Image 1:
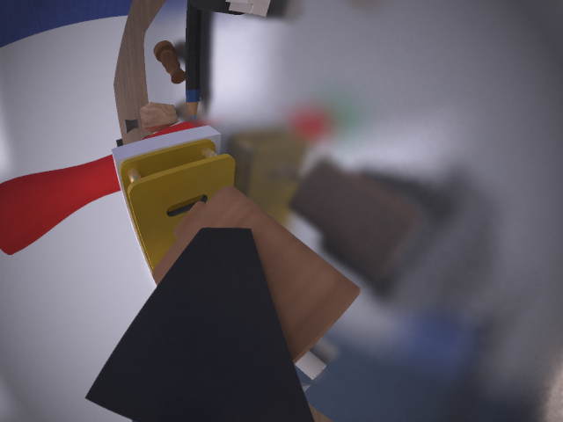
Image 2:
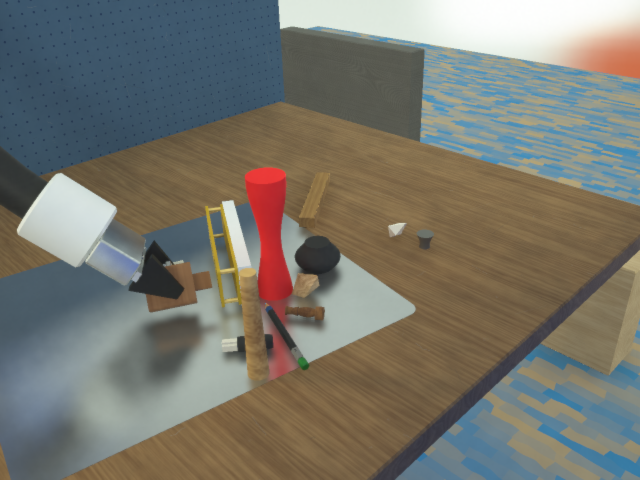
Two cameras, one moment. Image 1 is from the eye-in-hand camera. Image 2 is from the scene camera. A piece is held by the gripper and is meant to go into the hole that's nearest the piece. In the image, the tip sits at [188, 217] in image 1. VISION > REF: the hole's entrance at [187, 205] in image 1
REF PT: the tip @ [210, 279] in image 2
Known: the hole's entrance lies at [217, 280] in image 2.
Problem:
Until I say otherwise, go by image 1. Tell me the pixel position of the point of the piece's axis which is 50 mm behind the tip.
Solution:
[266, 306]

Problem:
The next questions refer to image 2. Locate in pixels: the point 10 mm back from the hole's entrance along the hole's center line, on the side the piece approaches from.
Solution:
[208, 282]

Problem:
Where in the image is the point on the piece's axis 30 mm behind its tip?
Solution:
[182, 284]

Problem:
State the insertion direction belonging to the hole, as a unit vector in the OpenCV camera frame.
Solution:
[0.97, -0.15, 0.19]

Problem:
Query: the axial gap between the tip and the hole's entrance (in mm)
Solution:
7.3 mm

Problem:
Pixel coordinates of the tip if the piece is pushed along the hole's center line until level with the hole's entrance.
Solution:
[217, 278]

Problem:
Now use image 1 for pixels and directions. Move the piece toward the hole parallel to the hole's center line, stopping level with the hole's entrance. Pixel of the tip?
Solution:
[181, 207]

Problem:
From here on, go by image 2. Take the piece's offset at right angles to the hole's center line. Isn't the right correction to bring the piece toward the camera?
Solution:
No

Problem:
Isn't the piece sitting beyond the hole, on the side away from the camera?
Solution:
No

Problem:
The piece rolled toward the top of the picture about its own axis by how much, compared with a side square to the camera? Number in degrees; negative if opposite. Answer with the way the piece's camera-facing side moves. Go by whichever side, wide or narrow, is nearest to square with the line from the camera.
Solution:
+5

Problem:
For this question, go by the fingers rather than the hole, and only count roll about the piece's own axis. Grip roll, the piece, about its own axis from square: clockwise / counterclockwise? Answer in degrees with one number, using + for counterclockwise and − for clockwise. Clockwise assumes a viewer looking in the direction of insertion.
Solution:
+24

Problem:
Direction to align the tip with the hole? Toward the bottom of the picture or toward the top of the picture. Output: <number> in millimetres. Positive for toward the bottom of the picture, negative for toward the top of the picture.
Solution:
+2.8

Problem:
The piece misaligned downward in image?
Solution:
No

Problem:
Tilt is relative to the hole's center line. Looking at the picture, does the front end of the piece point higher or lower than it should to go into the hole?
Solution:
higher

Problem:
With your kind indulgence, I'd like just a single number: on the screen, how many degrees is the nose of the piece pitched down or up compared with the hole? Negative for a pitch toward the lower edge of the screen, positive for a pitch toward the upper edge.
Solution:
+2°

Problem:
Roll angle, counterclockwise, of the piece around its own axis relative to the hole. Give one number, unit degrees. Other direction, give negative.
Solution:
+38

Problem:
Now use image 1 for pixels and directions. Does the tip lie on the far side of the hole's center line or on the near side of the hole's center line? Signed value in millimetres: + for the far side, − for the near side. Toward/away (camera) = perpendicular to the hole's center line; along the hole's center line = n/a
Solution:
-1.4
